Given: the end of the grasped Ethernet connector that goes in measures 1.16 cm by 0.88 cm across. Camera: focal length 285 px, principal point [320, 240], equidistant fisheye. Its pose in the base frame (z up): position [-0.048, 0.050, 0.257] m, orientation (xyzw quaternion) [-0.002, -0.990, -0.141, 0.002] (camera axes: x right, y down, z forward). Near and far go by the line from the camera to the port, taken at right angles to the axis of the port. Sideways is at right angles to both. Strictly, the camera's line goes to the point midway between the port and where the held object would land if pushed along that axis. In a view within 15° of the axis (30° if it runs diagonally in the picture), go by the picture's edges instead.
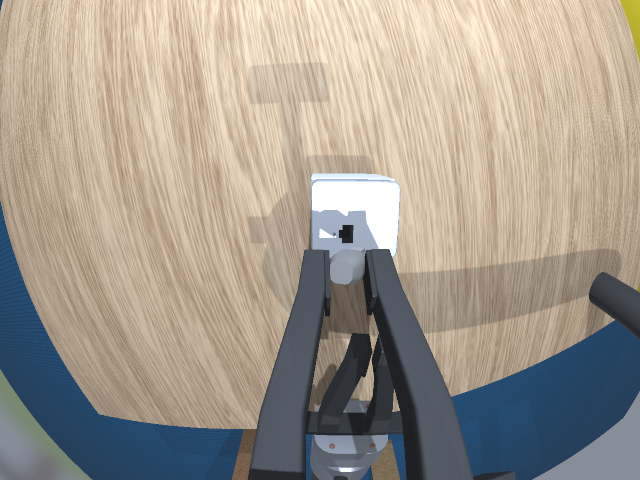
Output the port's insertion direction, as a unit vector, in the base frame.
[0.00, 0.00, -1.00]

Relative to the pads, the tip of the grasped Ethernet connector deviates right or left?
right

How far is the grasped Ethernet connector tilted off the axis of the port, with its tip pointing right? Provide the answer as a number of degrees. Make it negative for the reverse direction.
17

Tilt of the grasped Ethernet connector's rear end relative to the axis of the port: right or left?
left

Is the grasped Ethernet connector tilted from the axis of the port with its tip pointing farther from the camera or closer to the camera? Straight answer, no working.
farther

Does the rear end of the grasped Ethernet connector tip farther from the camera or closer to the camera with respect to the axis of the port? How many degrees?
closer, 16°

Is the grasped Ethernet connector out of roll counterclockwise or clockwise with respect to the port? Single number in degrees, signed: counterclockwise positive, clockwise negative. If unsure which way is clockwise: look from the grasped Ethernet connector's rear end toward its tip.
0

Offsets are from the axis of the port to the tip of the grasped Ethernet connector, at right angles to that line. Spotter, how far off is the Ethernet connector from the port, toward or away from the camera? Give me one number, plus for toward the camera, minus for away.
-5.5 mm

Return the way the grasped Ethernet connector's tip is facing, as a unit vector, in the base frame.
[-0.36, 0.14, -0.92]

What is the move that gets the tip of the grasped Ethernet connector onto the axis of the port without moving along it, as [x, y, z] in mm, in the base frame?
[2.8, -4.8, 0.0]

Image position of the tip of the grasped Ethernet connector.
[358, 258]

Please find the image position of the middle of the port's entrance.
[347, 234]

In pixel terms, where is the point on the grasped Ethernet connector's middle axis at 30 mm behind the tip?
[342, 271]

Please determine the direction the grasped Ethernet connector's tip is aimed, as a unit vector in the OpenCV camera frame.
[0.36, -0.13, 0.93]

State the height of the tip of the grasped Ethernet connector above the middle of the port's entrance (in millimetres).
31.4 mm

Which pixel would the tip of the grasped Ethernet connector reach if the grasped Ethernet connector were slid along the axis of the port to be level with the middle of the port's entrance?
[351, 241]
